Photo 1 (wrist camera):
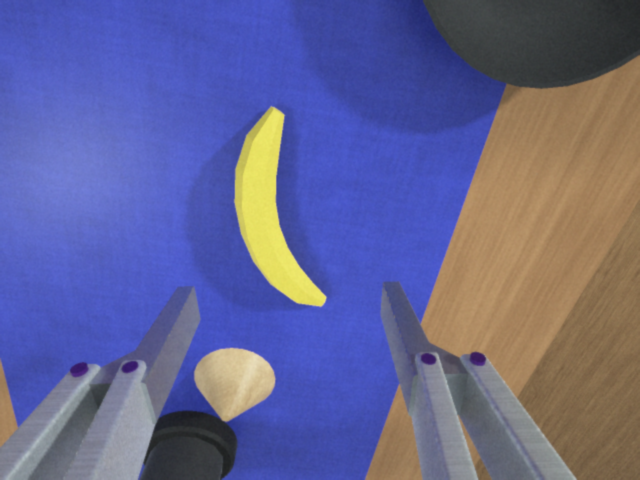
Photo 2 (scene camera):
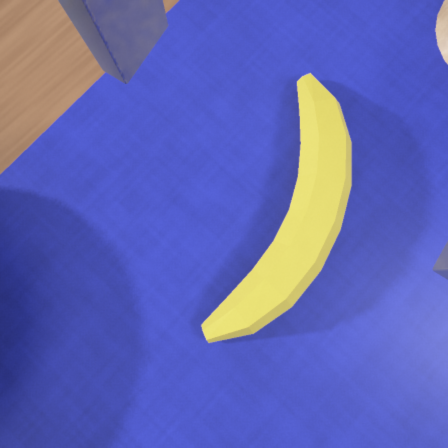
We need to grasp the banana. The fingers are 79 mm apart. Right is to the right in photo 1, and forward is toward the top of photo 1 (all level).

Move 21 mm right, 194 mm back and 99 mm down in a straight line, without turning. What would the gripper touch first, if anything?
Nothing
